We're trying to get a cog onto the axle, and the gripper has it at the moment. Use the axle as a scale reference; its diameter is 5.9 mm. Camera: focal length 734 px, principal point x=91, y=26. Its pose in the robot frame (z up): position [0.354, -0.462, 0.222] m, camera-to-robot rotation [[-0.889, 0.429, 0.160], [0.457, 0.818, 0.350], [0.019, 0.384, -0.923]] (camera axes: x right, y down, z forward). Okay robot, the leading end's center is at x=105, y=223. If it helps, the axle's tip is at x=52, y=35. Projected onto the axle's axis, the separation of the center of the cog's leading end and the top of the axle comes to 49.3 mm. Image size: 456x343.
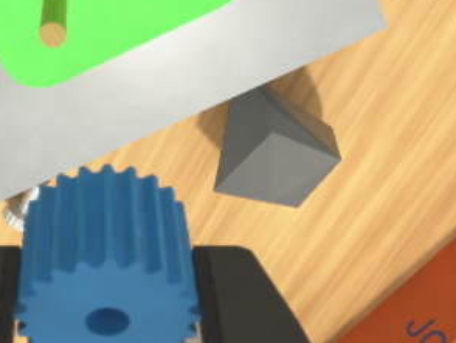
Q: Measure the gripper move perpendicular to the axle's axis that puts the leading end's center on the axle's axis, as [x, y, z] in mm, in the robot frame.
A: [3.4, -14.3, 0.0]

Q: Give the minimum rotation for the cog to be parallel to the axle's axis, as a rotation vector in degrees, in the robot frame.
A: [8, -5, 0]

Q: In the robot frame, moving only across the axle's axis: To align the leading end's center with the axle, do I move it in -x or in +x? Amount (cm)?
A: +x, 0.34 cm

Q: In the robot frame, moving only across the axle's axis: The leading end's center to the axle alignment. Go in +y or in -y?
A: -y

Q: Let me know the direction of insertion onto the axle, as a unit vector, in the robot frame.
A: [0.00, 0.00, -1.00]

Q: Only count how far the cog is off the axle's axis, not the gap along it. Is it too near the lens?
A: No

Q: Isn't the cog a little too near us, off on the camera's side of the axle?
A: No

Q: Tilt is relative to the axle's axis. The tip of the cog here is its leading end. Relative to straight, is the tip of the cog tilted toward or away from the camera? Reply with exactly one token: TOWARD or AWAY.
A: TOWARD

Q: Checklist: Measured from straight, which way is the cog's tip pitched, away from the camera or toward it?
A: The tip is pitched 10° toward the camera.

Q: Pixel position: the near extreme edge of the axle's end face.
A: x=52, y=22

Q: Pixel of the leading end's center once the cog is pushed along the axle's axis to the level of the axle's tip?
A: x=97, y=81

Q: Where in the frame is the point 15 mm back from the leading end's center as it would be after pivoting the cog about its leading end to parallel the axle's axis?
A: x=109, y=292
